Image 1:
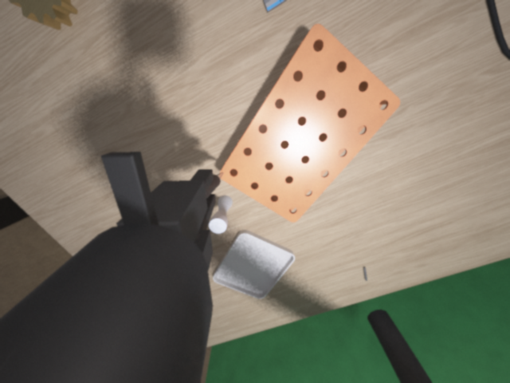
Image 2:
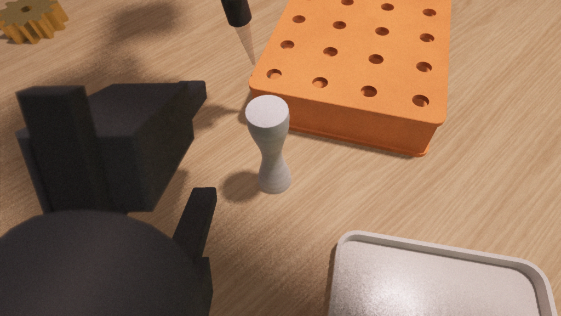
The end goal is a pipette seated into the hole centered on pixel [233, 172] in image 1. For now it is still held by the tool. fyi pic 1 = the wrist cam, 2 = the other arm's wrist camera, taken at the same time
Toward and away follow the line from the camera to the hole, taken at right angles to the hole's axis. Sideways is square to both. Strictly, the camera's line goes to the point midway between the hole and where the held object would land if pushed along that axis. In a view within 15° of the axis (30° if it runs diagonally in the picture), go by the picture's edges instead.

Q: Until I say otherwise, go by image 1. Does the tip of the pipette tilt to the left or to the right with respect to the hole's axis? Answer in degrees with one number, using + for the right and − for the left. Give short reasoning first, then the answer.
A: Tip at (222, 172)
30 mm back along its center line: (215, 179)
If it were straight, that would be at (218, 180)
The difference has a component of 3.8 px to the left
At about 0.93 px/mm, that's 3.8 / 0.93 = 4.1 mm
Its back end leans asin(4.1 / 30) = 8° that way, so its tip points to the right
Final answer: 8
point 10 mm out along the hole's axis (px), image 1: (232, 175)
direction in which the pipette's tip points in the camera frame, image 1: [0.13, -0.35, 0.93]
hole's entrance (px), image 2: (274, 74)
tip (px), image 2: (254, 64)
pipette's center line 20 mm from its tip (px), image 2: (246, 39)
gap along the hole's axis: 9.5 mm
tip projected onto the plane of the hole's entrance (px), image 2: (255, 75)
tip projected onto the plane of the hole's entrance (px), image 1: (224, 170)
